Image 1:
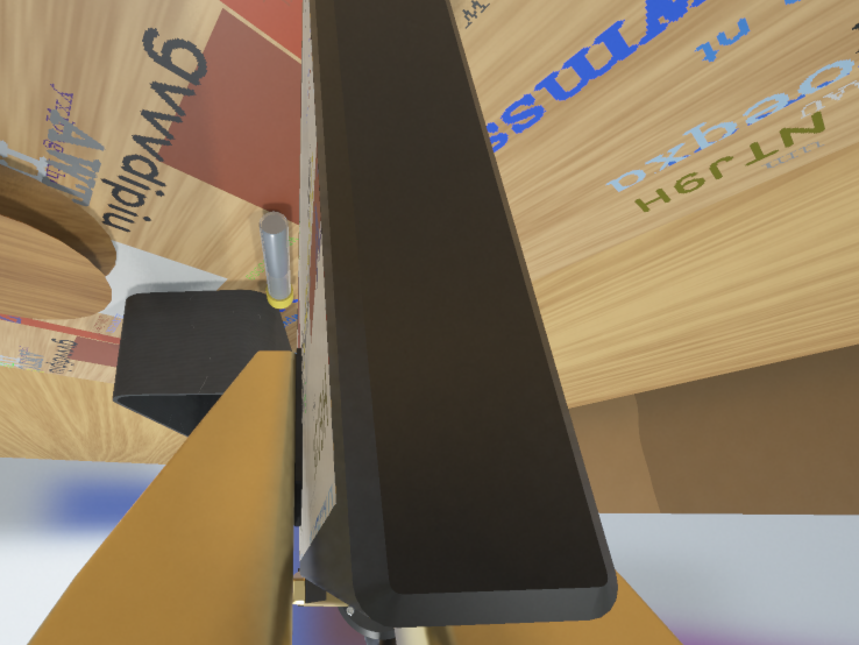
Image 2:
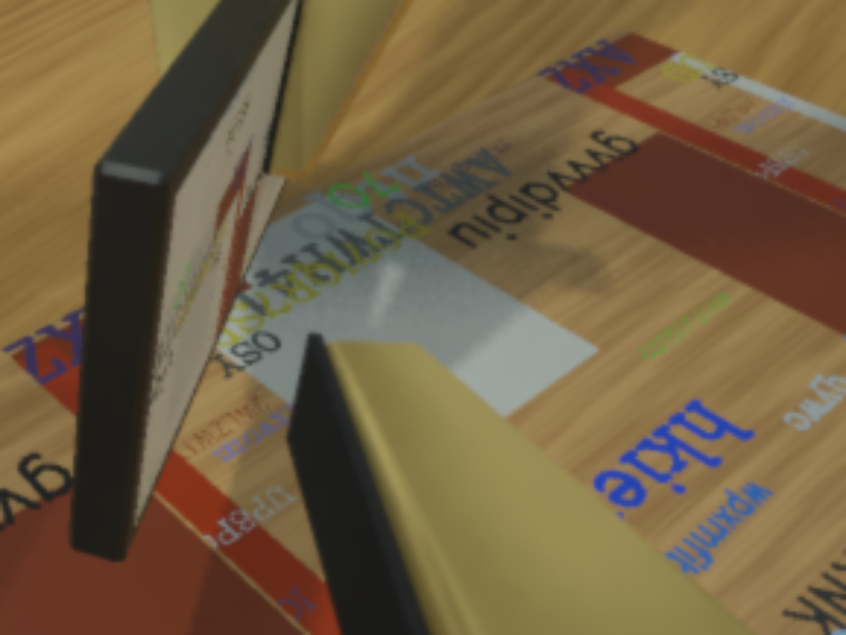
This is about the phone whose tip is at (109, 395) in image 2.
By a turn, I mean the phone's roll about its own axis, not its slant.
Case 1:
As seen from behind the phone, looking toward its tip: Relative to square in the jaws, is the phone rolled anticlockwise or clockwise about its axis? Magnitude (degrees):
anticlockwise, 2°
